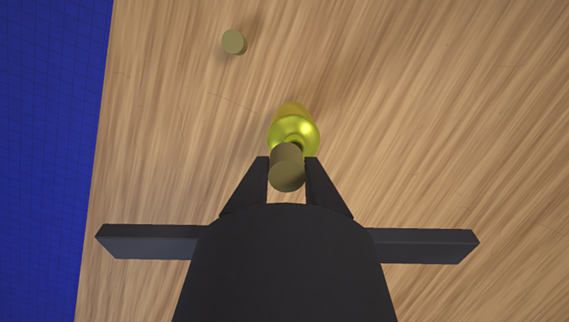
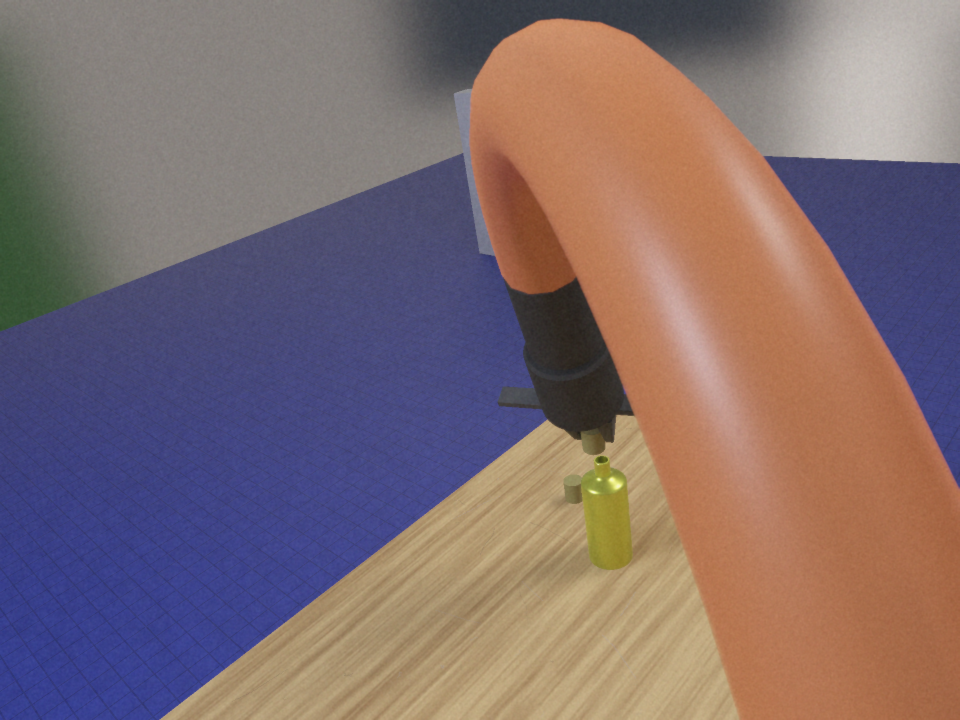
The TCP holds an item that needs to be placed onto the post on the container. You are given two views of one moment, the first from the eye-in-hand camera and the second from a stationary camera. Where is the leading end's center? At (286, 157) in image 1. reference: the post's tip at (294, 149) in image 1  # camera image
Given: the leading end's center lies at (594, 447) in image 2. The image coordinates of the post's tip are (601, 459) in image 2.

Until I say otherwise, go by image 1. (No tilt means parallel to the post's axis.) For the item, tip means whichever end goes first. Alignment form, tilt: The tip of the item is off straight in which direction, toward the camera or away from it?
The tip is off straight by 8° toward the camera.
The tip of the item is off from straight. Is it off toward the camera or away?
toward
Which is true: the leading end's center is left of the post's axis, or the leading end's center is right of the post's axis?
left
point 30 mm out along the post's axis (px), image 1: (296, 168)
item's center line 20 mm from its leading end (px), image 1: (286, 175)
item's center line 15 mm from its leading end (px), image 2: (592, 433)
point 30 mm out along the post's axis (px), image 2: (598, 427)
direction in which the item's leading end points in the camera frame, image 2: [0.17, 0.80, 0.57]
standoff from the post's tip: 11.6 mm
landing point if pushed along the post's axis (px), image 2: (595, 459)
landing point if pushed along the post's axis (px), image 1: (286, 150)
